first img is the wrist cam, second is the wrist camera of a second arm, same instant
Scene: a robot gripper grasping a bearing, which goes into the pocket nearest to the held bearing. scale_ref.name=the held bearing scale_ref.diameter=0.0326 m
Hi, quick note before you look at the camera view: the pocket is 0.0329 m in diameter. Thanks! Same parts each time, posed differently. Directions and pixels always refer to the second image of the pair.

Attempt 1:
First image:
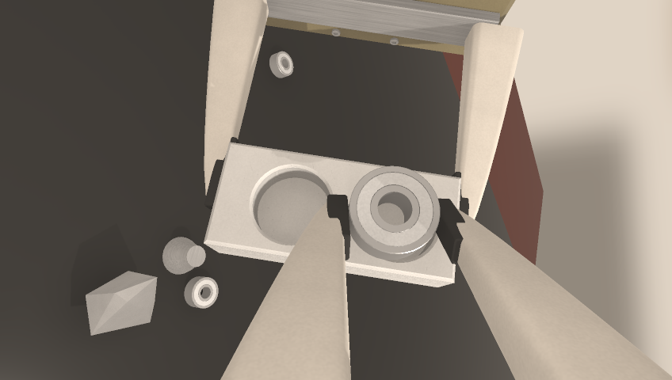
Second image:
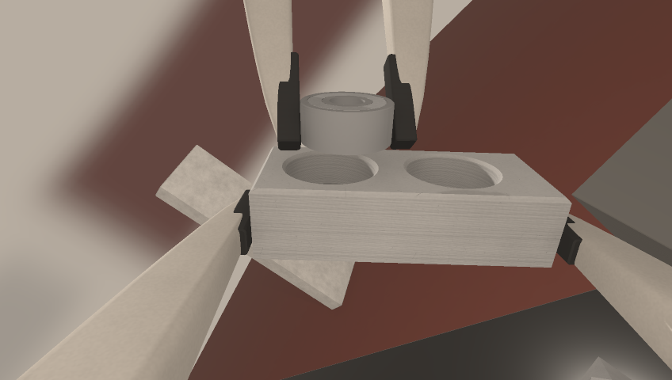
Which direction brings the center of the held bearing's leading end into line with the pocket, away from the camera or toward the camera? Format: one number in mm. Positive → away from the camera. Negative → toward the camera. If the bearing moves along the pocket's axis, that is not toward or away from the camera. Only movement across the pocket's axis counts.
-2.3
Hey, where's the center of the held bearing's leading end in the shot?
[345, 139]
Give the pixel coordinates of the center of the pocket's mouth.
[330, 165]
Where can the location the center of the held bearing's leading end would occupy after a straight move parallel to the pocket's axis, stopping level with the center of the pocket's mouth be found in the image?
[344, 163]

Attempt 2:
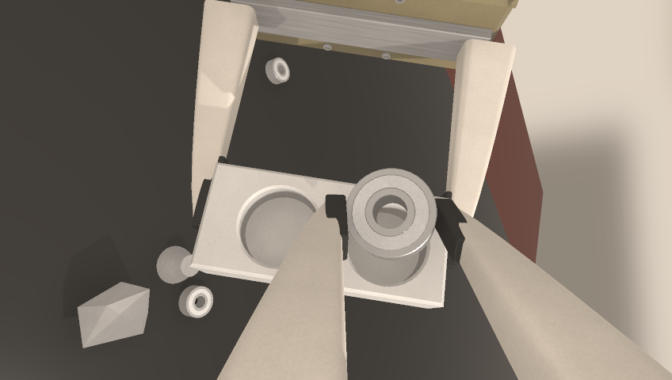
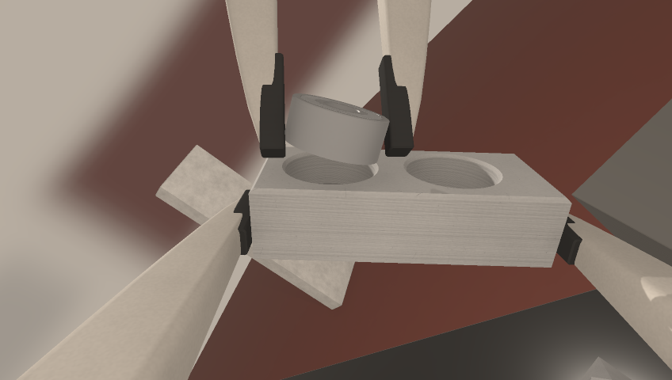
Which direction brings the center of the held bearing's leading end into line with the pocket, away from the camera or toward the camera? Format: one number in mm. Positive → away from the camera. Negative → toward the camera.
+7.8
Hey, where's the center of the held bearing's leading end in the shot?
[331, 147]
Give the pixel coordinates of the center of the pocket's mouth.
[330, 165]
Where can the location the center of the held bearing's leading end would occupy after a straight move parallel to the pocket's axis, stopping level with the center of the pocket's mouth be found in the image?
[330, 173]

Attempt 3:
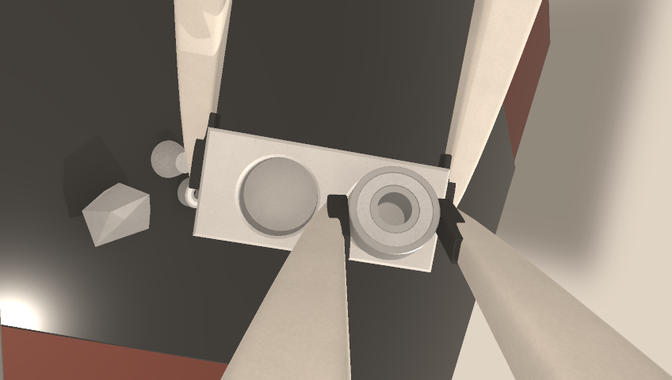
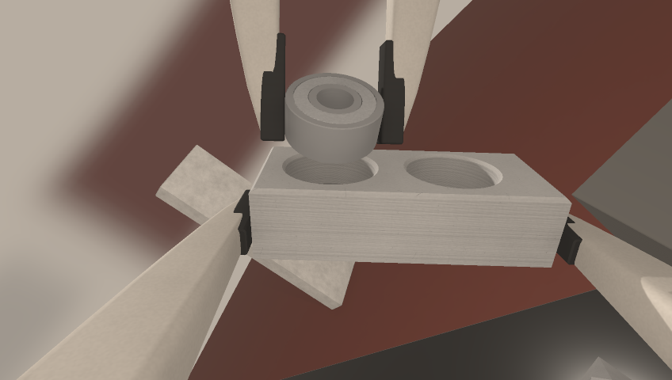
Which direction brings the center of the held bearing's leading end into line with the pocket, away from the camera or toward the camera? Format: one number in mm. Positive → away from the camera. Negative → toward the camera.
0.0
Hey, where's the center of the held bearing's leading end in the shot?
[331, 132]
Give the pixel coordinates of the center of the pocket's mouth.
[330, 165]
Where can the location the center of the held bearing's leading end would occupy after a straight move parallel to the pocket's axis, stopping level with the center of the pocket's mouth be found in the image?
[330, 165]
